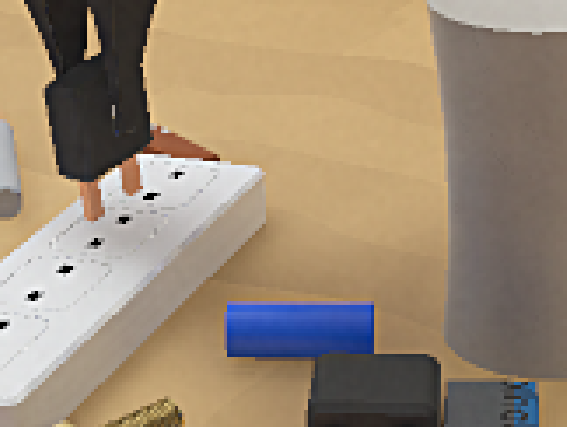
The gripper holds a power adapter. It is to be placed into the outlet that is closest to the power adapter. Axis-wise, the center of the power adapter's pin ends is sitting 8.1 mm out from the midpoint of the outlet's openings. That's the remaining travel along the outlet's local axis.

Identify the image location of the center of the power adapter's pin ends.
(114, 205)
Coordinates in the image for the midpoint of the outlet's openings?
(110, 231)
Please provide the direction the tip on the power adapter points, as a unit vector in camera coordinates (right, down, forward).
[0.17, 0.86, 0.48]
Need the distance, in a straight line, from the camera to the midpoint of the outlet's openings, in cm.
69.3 cm
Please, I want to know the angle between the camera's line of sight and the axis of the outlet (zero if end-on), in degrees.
66°
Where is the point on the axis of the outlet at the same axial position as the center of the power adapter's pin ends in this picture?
(108, 210)
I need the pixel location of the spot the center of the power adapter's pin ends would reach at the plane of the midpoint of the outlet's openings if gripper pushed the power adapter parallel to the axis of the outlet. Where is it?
(116, 225)
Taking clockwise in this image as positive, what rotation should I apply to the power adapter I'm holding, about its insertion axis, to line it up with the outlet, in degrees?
-13°
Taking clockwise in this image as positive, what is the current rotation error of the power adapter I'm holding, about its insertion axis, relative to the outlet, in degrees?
+13°
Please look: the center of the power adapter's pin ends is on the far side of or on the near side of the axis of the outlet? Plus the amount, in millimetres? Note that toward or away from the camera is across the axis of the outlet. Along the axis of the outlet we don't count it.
Hard to tell from this view: probably between 0.0 mm and 13.0 mm to the far side. I'd look again from closer, or from another side.
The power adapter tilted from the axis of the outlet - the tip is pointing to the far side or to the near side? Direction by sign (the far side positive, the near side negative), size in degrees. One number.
3
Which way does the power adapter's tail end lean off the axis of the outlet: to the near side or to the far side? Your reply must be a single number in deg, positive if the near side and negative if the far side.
3
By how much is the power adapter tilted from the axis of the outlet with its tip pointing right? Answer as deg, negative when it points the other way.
4
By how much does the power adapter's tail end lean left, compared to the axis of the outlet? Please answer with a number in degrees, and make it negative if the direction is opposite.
4
